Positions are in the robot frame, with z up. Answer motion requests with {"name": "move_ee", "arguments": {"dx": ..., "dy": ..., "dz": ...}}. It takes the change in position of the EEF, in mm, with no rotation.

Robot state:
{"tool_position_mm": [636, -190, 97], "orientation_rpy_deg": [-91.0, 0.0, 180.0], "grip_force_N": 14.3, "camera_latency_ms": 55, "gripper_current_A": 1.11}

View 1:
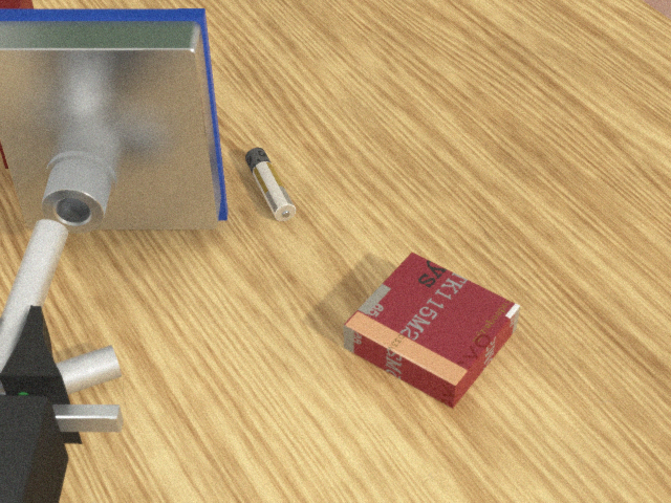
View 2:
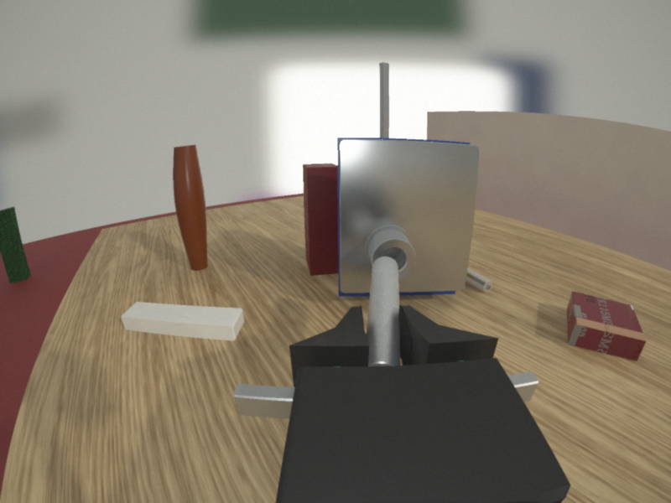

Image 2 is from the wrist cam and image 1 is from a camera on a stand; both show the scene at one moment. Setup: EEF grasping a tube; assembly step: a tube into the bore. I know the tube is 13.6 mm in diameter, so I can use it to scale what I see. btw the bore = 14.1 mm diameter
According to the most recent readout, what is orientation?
[-91.0, 0.0, 180.0]
